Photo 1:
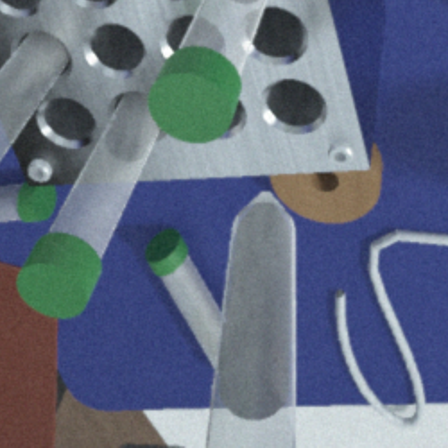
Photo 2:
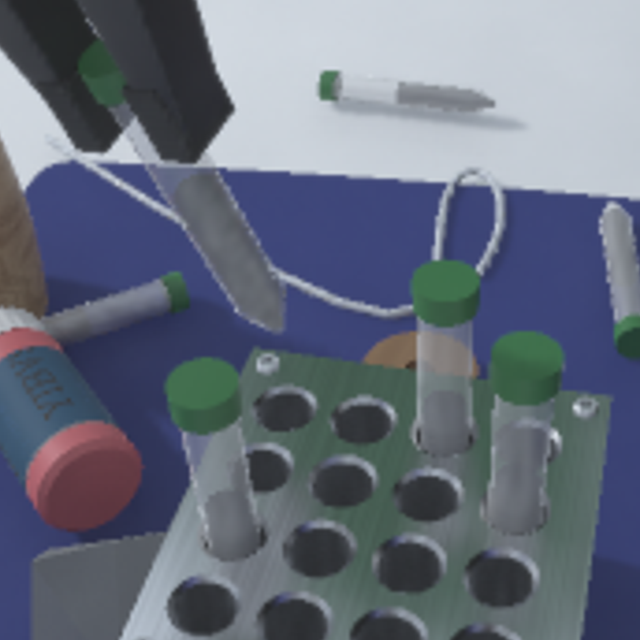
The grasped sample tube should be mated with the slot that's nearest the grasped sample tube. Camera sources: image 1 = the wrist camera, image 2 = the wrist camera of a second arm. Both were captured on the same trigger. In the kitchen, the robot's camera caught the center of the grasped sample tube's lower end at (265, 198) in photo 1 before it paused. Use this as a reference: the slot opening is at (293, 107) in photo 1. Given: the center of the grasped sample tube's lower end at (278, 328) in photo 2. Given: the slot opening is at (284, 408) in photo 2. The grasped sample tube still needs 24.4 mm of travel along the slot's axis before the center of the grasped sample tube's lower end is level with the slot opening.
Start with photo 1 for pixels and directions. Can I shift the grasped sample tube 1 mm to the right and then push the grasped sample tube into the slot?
Not yet. Swing the grasped sample tube's back end 7° to the left and 17° away from the viewer, pivoting on its leading end. Then make that move, and push it straight in.
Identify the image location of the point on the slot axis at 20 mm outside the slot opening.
(275, 179)
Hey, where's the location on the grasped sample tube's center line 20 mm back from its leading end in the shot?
(261, 271)
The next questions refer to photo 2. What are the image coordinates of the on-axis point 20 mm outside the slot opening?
(275, 342)
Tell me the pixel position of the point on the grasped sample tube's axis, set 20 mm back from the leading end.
(241, 267)
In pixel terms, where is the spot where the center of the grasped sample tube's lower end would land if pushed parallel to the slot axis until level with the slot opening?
(288, 409)
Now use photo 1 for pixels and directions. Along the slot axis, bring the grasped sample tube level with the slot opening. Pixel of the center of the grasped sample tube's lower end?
(288, 107)
